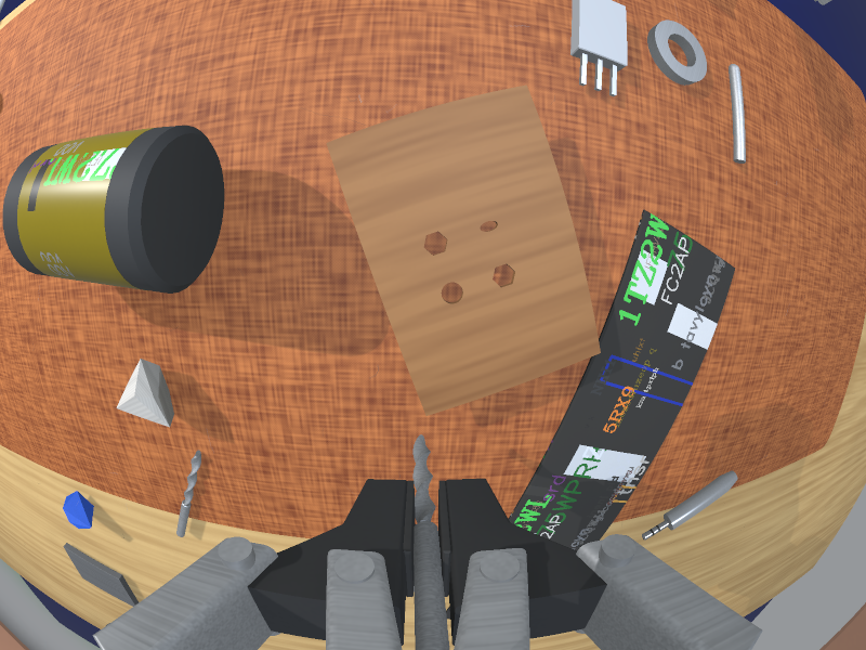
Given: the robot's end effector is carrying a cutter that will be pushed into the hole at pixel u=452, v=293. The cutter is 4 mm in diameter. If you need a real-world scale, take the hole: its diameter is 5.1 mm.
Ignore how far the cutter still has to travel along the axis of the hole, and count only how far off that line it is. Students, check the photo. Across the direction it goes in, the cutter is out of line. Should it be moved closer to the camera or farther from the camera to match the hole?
Closer

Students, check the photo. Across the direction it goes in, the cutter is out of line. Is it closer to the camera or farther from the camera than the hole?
Farther

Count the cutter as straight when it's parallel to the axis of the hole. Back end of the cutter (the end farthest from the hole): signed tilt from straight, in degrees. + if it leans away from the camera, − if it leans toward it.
-4°

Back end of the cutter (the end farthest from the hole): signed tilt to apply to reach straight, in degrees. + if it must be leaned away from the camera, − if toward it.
4°

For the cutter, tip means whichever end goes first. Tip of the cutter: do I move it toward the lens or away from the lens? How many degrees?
Toward the lens, 4°

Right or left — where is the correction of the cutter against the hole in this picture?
Right
